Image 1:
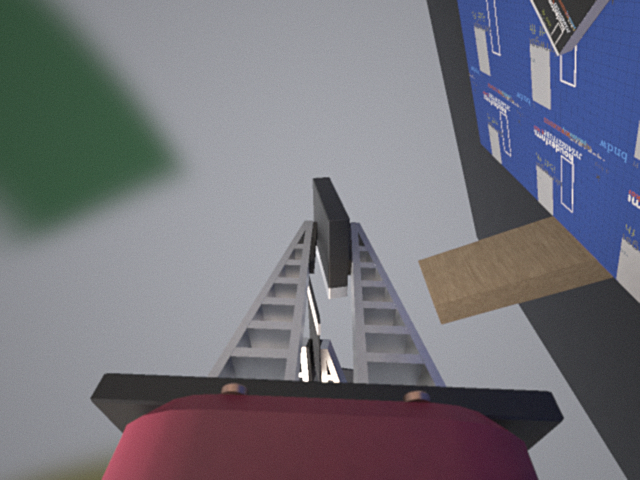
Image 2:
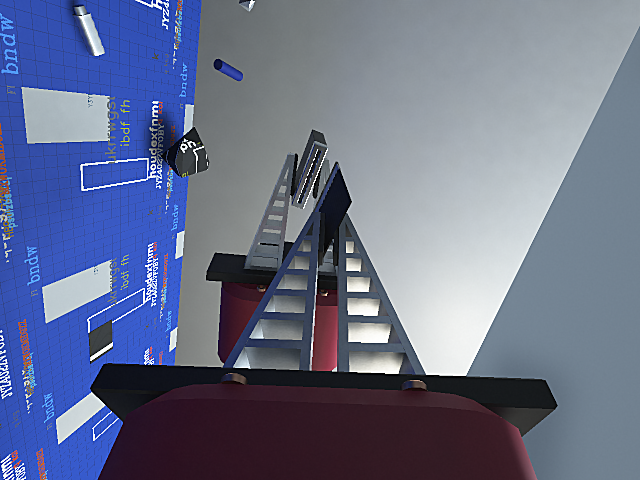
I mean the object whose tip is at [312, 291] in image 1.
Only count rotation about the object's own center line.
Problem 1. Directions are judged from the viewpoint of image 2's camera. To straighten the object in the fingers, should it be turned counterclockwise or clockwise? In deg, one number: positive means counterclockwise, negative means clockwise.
22
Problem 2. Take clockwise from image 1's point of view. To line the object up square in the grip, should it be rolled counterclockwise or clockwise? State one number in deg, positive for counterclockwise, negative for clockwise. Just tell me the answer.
-22
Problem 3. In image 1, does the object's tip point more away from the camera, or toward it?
toward
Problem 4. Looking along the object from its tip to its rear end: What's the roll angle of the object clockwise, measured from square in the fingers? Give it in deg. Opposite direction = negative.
-22
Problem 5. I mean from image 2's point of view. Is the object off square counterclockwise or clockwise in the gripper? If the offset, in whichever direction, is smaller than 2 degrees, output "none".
clockwise
